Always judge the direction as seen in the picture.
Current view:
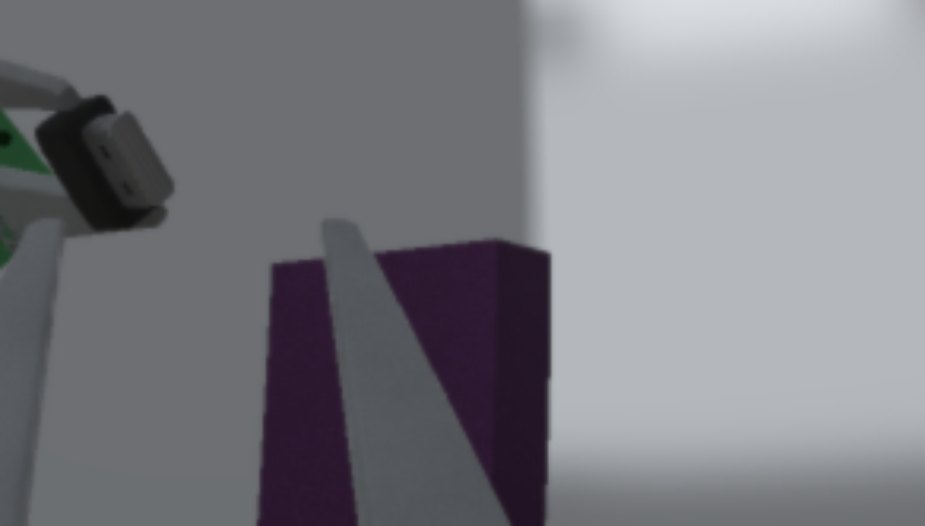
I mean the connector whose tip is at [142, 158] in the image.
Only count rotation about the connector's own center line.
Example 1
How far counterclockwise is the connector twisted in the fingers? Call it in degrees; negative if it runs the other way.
-9
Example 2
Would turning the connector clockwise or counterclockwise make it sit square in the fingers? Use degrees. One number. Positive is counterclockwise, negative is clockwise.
9
